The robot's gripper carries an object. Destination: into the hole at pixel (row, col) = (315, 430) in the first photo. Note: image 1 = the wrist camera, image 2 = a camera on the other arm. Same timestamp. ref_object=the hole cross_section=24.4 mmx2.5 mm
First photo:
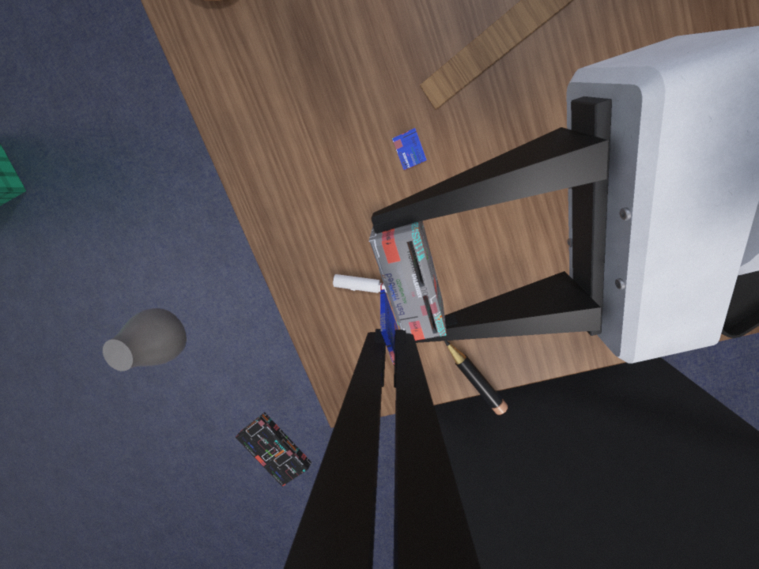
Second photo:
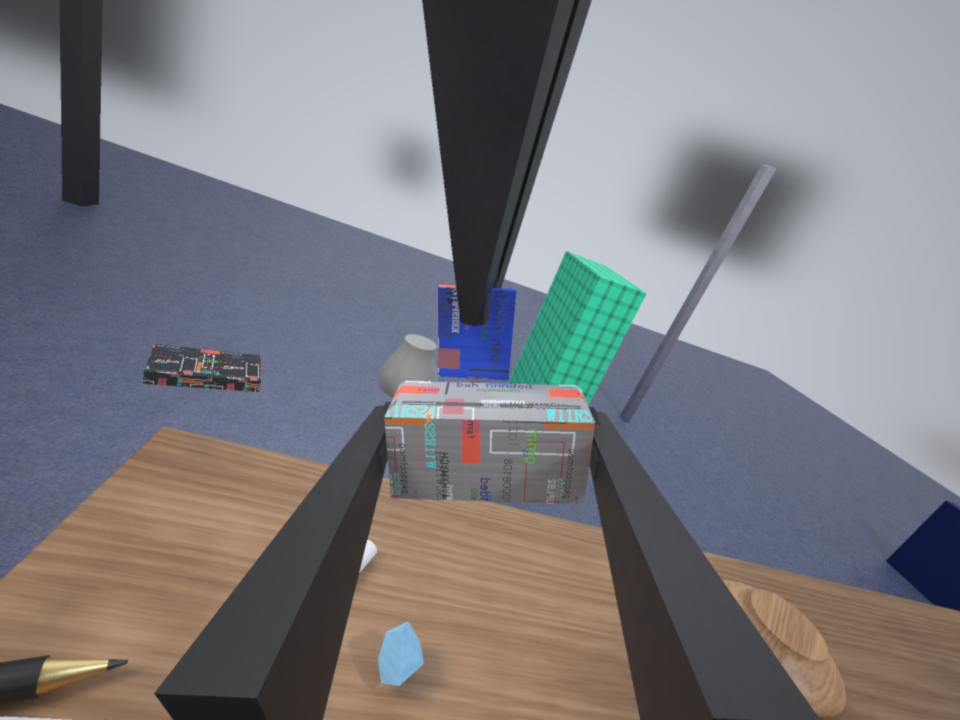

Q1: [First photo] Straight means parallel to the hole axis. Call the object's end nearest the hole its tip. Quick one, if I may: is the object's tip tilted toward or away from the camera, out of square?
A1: Away

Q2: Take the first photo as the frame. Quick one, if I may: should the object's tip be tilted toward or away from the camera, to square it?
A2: Toward

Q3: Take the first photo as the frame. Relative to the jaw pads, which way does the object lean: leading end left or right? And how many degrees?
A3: 3° left

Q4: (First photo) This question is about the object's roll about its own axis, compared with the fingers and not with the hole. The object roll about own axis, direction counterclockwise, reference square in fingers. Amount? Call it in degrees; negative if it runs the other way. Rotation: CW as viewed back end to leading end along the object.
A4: 17

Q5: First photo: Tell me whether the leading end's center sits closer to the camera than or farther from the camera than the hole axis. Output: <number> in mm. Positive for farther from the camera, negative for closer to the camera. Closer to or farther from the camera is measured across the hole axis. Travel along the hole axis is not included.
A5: -3.3

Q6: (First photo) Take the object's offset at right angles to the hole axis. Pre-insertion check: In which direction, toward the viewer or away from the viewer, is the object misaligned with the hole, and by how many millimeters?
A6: Toward the viewer, 3.3 mm

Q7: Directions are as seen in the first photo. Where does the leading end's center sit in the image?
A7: x=389, y=309

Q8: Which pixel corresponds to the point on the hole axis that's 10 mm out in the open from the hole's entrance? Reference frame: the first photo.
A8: x=430, y=328

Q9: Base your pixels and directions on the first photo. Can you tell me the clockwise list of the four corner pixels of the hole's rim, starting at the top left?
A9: x=422, y=296, x=427, y=295, x=437, y=333, x=433, y=333

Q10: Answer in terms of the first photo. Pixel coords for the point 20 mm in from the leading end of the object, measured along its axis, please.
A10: x=390, y=334

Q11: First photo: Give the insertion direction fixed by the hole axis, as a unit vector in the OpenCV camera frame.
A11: [0.09, -0.55, 0.83]

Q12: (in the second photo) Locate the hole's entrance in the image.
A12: x=442, y=403

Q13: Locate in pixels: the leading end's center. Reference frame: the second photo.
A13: x=473, y=377

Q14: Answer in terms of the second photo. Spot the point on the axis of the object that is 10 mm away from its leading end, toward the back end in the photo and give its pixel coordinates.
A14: x=474, y=351

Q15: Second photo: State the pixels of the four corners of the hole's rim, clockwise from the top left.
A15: x=402, y=400, x=482, y=402, x=482, y=406, x=401, y=404

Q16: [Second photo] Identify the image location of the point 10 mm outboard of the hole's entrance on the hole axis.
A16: x=441, y=373

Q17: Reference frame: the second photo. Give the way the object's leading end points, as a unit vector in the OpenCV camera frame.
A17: [-0.04, 0.88, 0.48]

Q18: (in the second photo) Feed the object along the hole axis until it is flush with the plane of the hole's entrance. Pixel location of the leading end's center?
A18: x=473, y=378

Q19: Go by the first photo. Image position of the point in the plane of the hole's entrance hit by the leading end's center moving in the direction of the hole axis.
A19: x=389, y=308

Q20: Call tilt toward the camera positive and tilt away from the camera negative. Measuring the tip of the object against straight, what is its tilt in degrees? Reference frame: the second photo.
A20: -6°

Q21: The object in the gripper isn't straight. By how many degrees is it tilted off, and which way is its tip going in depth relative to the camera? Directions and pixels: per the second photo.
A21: 6°, tip away from the camera

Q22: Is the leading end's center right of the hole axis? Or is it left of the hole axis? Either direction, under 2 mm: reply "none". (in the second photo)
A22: right

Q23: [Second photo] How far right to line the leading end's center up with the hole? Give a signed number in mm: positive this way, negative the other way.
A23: -10.1
